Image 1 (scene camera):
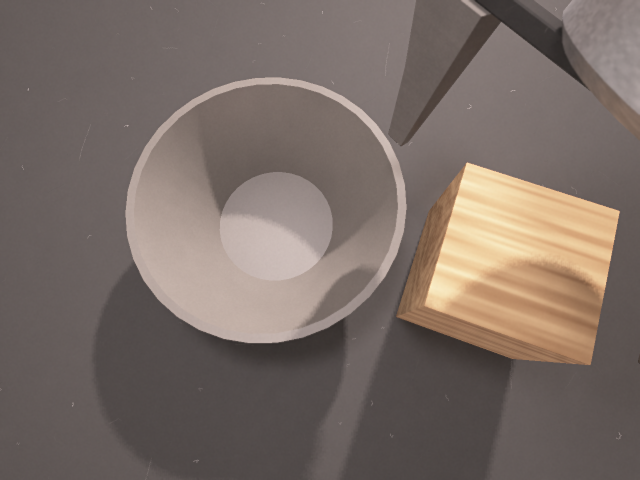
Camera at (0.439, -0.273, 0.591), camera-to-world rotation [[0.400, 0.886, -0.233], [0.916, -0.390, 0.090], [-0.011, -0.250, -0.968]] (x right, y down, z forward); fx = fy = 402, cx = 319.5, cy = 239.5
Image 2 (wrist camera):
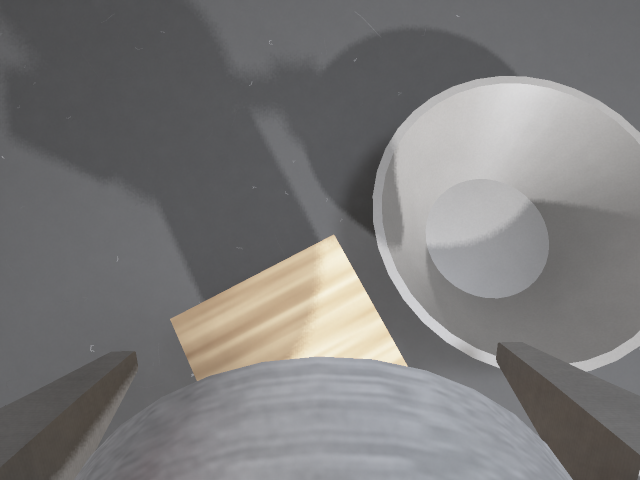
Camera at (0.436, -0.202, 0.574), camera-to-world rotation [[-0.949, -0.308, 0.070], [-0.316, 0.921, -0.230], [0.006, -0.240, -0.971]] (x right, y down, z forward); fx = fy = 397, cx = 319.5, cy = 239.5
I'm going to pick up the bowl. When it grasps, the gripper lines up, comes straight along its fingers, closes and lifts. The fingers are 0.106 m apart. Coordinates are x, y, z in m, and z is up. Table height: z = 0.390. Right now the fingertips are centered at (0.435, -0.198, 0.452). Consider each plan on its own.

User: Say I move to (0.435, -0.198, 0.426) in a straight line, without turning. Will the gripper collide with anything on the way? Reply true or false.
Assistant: true

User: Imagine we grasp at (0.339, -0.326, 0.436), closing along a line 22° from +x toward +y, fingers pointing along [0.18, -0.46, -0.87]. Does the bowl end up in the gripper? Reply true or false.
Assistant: false
